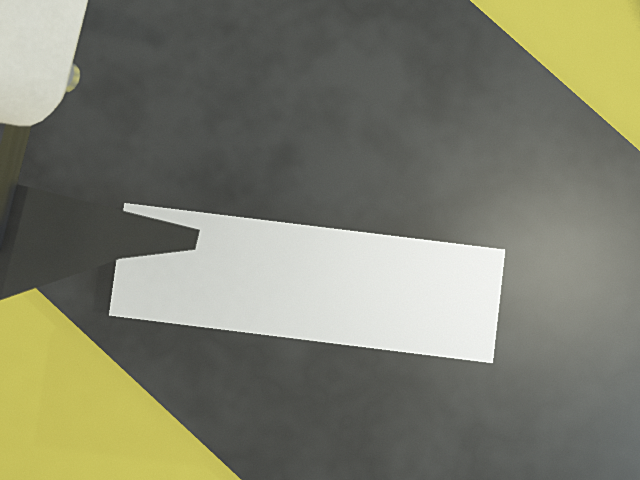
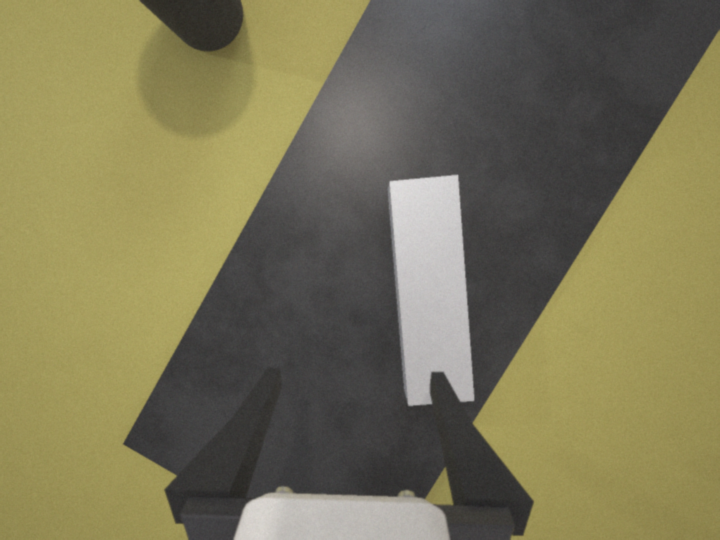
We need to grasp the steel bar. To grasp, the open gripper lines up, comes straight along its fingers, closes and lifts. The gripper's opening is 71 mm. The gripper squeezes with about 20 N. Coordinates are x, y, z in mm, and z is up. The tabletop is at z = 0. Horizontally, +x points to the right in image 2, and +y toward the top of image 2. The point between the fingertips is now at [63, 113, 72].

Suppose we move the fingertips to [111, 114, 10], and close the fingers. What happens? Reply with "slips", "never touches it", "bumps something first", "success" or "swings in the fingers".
swings in the fingers

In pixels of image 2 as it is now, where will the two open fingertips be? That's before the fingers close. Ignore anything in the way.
[377, 341] and [486, 343]

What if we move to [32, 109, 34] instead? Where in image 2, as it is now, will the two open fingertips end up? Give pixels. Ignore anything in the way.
[245, 359] and [365, 362]

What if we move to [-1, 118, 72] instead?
[149, 364] and [295, 368]
